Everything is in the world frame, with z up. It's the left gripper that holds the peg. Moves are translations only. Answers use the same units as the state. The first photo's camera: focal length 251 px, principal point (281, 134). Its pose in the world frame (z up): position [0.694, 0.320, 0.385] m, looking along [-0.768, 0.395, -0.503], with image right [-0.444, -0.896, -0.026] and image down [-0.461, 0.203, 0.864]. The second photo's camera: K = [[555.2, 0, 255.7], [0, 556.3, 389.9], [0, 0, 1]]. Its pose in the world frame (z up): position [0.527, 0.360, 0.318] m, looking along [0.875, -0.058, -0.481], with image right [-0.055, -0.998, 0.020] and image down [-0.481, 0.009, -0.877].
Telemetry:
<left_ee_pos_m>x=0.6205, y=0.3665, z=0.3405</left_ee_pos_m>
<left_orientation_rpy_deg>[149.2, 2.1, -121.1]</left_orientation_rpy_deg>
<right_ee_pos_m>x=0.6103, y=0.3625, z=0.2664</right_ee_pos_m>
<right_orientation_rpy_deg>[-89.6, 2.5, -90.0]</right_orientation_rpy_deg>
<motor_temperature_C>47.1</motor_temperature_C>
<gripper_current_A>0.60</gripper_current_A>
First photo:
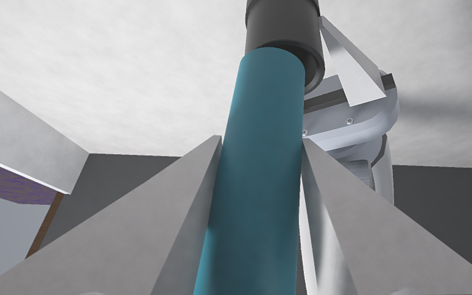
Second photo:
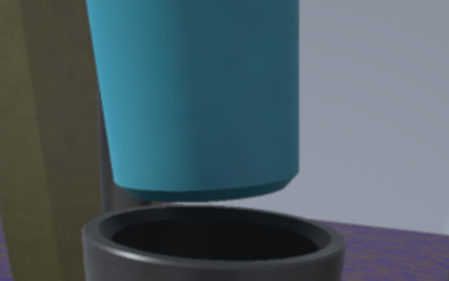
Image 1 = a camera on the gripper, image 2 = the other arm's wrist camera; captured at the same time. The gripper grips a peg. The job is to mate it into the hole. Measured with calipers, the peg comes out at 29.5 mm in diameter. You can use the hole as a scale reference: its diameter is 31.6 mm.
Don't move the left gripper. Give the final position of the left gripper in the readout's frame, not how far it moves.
x=0.6205, y=0.3665, z=0.3405
